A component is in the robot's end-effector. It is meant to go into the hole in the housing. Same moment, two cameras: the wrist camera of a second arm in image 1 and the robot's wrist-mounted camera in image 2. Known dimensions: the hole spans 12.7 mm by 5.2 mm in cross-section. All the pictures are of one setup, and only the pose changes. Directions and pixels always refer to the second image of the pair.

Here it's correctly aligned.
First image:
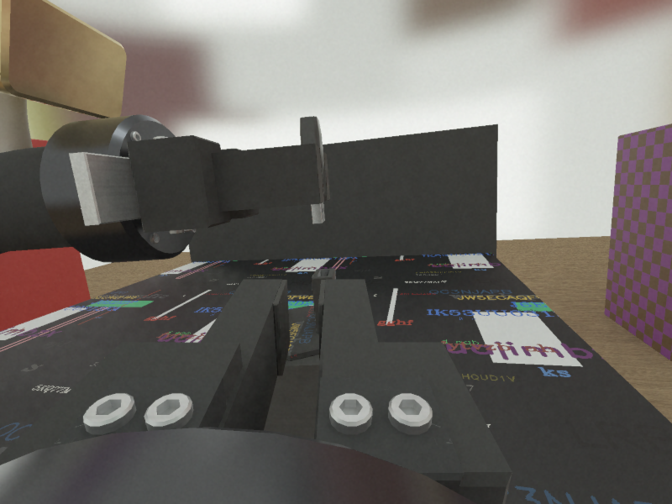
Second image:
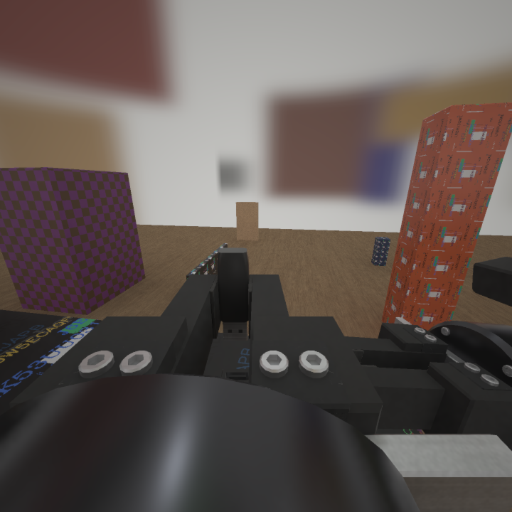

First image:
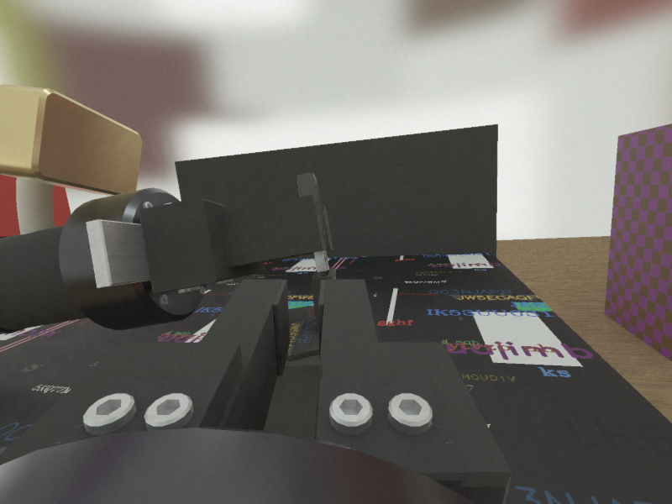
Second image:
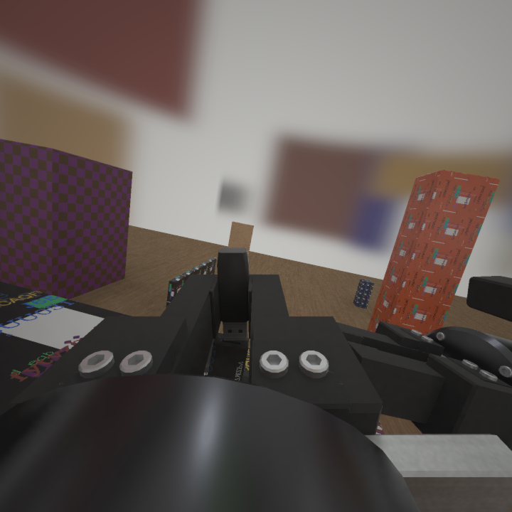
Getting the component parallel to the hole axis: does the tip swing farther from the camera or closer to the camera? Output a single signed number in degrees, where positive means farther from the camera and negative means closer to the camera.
-7
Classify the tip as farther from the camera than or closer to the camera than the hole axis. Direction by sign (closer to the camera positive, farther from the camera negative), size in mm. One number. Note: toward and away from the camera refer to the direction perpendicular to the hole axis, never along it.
-0.3
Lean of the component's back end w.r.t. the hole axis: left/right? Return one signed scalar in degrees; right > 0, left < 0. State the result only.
-11
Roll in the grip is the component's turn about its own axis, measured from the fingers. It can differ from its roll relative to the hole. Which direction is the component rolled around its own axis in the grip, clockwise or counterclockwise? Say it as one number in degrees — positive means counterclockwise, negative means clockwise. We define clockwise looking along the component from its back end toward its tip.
0
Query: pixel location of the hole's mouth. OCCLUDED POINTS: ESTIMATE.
[231, 340]
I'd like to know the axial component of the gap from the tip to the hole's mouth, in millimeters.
1.4

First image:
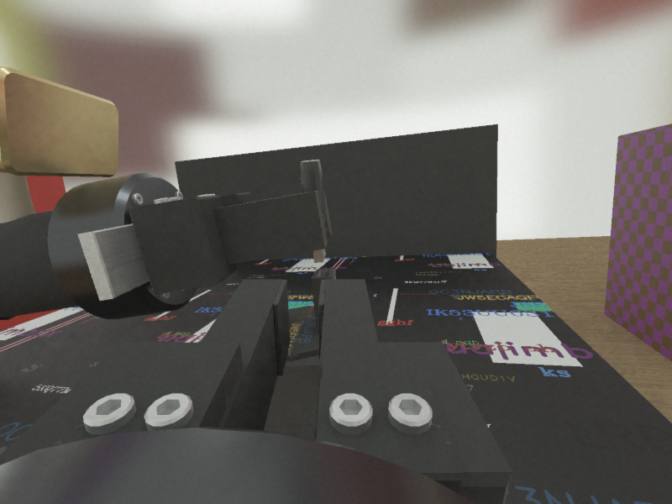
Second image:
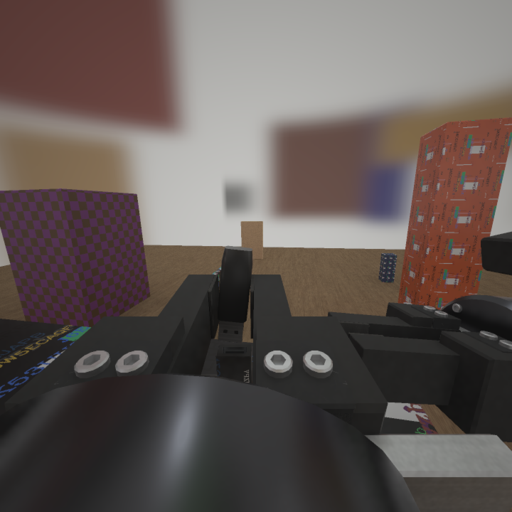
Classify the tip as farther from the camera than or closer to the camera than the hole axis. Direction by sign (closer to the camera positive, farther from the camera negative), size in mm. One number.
1.1
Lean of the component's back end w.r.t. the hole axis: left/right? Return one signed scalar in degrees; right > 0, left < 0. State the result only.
7
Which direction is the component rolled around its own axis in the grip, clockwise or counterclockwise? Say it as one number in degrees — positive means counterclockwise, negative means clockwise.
0
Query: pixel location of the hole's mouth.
[234, 350]
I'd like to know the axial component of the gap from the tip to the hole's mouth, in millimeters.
7.0

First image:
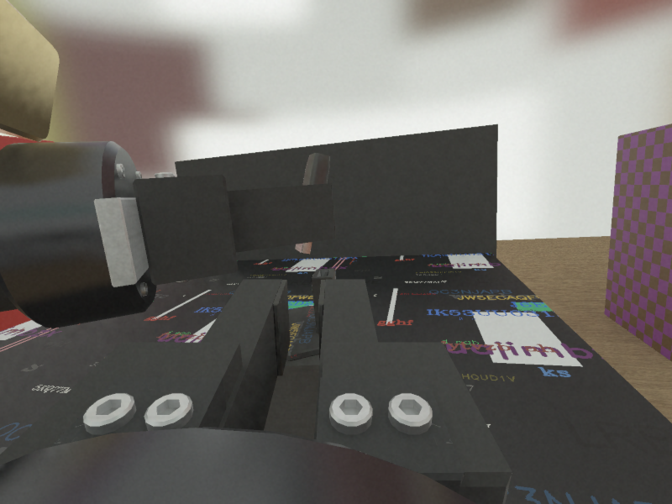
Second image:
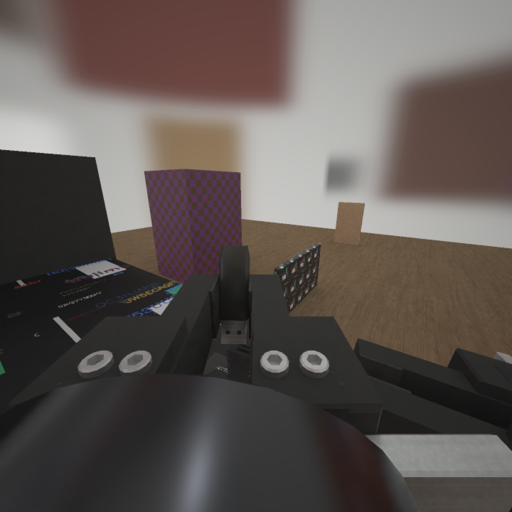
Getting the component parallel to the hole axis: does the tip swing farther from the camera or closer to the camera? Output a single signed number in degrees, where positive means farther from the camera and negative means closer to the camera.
16
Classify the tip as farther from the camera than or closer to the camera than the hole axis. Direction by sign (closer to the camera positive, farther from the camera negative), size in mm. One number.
8.0
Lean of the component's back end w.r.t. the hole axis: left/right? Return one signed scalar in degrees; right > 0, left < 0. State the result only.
3
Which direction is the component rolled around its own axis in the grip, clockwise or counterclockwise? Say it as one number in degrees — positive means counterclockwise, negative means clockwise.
0
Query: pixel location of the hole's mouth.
[244, 348]
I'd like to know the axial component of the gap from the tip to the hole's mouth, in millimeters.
11.2
